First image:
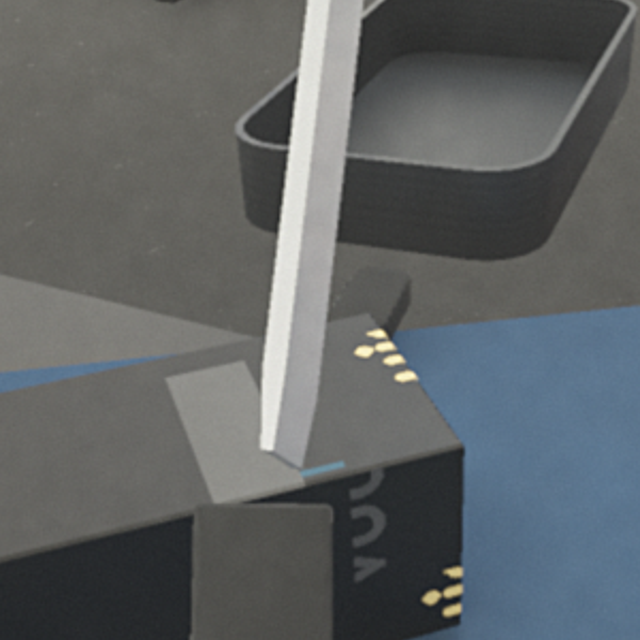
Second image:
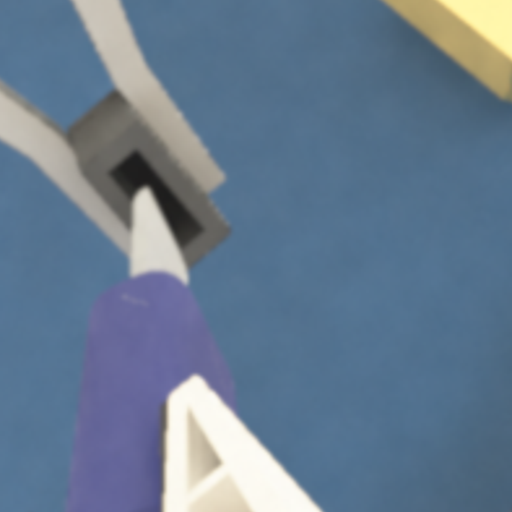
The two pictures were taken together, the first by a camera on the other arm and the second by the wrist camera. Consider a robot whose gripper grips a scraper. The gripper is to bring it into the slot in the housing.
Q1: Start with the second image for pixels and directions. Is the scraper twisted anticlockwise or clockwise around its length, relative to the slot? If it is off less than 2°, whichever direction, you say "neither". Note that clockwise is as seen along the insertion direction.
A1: clockwise
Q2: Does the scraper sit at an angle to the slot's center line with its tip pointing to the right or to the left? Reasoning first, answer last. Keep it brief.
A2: Tip at x=160, y=222
50 mm back along its center line: x=161, y=314
If it were straight, that would be at x=195, y=290
The difference has a component of 33.9 px to the left
At about 7.63 px/mm, that's 33.9 / 7.63 = 4.4 mm
Its tail end leans asin(4.4 / 50) = 5° that way, so its tip points to the right
=> right
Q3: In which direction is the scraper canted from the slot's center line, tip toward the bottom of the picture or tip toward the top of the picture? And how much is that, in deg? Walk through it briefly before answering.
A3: Tip at x=160, y=222
50 mm back along its center line: x=161, y=314
If it were straight, that would be at x=195, y=290
The difference has a component of 23.6 px toward the bottom of the picture
At about 7.54 px/mm, that's 23.6 / 7.54 = 3.1 mm
Its tail end leans asin(3.1 / 50) = 4° that way, so its tip points toward the top of the picture
=> up, 4°
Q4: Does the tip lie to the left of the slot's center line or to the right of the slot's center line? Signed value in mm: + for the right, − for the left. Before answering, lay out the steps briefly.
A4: Tip at x=160, y=222, slot at x=156, y=201
Gap along the axis ≈ 6.3 mm
Pushed straight in, it lands at x=156, y=215
Its miss has a component of 0.4 px to the right
Scale that way ≈ 6.21 px/mm
Offset = 0.4 / 6.21 = 0.1 mm
=> 0.1
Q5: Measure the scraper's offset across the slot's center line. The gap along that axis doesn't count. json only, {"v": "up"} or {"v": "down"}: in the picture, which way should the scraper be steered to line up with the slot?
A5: {"v": "up"}
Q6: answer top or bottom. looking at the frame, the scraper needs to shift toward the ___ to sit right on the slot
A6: top
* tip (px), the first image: x=282, y=459
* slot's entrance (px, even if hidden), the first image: x=267, y=517
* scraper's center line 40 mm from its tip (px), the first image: x=325, y=101
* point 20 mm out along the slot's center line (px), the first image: x=269, y=328
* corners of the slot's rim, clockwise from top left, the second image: x=106, y=172, x=136, y=147, x=205, y=229, x=176, y=254
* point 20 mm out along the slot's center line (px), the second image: x=168, y=223
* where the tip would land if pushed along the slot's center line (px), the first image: x=281, y=519
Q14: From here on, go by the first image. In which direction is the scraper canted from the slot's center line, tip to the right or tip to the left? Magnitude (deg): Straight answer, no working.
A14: left, 6°
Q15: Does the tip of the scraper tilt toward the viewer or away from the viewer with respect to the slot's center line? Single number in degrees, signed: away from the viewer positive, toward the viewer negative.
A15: 1
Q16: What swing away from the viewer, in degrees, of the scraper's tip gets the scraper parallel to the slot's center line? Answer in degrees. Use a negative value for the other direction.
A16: -1
